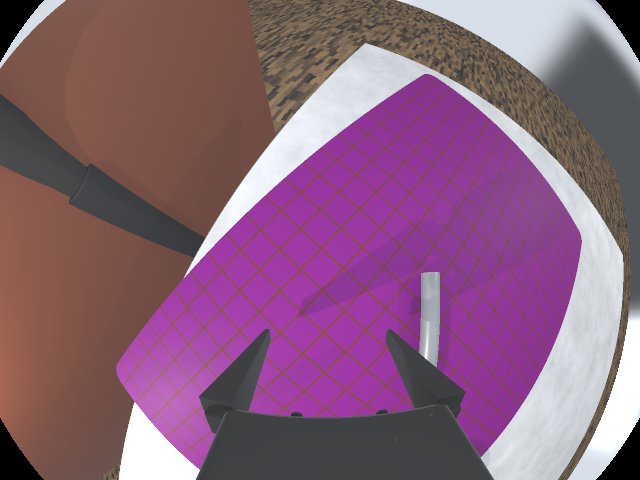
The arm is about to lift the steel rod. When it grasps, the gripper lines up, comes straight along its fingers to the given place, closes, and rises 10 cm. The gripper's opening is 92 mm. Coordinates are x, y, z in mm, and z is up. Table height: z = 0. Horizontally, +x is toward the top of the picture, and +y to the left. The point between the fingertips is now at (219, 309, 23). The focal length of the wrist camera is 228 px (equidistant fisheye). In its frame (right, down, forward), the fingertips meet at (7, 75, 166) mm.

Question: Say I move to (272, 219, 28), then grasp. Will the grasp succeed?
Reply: No

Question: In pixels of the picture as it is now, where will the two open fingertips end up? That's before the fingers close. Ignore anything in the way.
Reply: (384, 268) and (475, 266)
